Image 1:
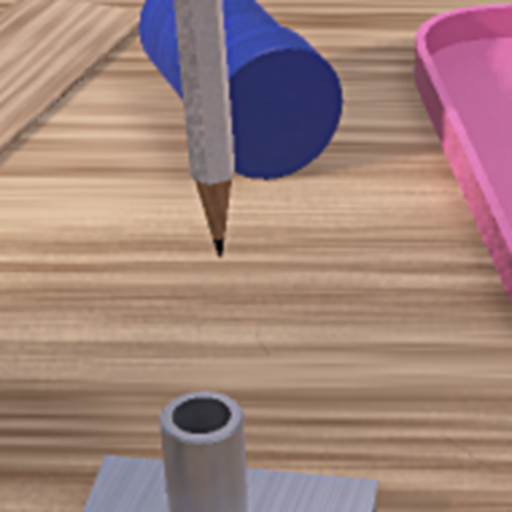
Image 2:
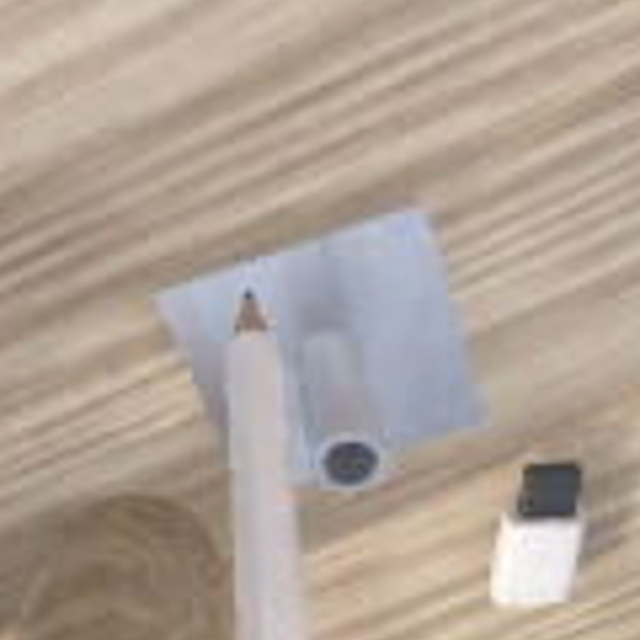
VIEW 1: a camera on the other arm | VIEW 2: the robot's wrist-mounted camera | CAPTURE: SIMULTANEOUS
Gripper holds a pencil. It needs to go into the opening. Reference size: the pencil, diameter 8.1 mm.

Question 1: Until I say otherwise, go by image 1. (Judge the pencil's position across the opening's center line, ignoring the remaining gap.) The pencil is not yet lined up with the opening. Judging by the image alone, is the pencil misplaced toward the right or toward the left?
Toward the right
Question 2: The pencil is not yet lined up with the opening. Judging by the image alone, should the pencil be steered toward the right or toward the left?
Toward the left
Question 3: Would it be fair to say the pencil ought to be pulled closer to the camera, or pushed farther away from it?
pulled
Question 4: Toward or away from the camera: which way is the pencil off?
Away from the camera
